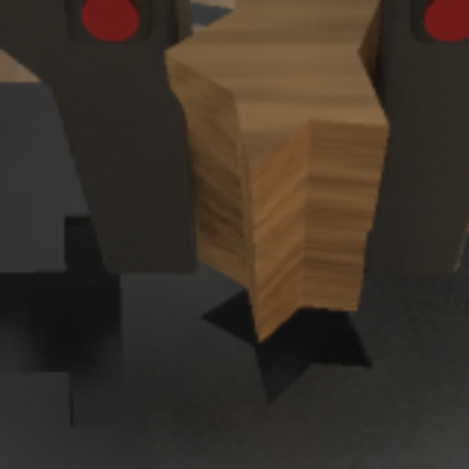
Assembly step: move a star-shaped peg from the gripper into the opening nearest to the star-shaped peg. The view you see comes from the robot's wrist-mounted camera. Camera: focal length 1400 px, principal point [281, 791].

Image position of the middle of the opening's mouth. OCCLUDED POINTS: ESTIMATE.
[295, 314]
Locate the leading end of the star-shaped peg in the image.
[286, 259]
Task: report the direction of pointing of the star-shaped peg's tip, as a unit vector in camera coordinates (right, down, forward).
[0.00, -0.04, 1.00]
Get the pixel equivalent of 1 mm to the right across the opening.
7.4
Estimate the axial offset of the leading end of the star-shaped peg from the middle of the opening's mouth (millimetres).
23.0 mm
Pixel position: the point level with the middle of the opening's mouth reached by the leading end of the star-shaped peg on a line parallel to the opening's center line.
[286, 325]
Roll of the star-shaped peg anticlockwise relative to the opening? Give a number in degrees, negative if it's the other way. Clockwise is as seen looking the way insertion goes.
-2
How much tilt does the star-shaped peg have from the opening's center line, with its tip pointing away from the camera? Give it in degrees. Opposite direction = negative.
2
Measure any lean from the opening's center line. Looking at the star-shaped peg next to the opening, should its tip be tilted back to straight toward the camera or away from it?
Its tip should be tilted back toward the camera.
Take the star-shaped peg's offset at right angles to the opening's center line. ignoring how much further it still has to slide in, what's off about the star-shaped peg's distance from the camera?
it's too close
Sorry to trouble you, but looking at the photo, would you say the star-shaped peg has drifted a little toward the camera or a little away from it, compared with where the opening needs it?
toward
